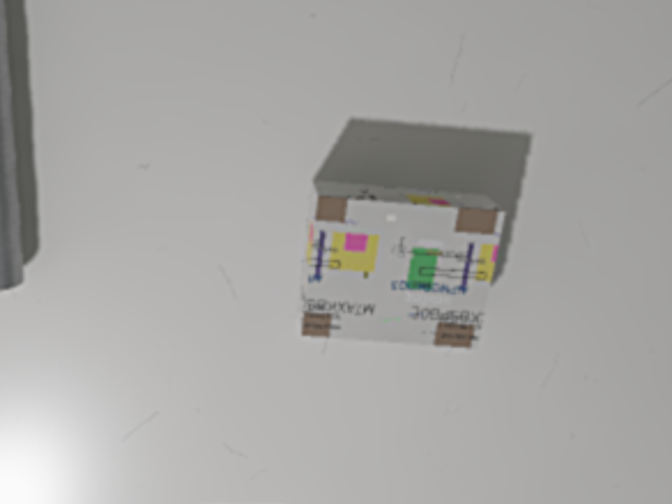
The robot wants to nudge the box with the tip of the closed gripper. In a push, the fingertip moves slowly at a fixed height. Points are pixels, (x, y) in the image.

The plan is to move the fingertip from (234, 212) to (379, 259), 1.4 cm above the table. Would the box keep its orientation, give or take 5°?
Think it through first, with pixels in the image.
In the image, it goes mostly right.
The center of mass is at (394, 264).
The push's line passes through the center of mass.
Pushing right, through the center of mass, slides it with almost no turn.
Answer: Yes.
